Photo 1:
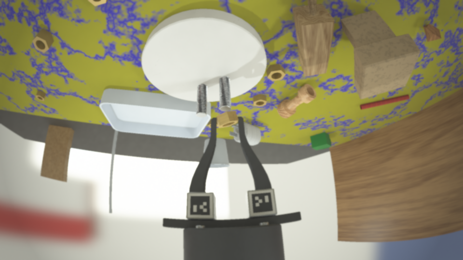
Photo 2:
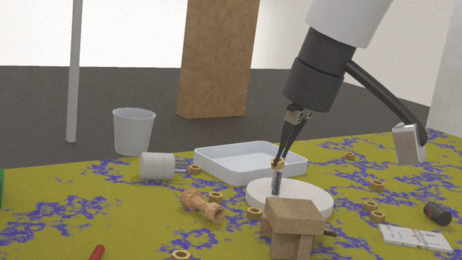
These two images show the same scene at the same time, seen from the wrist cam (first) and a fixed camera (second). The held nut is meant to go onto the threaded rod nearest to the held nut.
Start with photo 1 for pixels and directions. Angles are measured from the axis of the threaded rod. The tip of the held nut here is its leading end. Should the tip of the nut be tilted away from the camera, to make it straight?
Yes
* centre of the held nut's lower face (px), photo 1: (225, 114)
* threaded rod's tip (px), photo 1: (225, 109)
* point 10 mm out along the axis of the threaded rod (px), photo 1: (225, 120)
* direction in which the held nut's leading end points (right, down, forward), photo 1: [-0.31, -0.94, 0.16]
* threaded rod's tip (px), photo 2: (278, 170)
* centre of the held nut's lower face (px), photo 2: (278, 166)
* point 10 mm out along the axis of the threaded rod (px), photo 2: (280, 162)
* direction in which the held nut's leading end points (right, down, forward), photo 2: [0.16, 0.90, 0.40]
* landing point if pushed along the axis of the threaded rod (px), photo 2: (277, 169)
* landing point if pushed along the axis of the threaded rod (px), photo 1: (225, 110)
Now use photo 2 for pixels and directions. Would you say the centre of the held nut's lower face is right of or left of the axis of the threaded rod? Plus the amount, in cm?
0.17 cm left
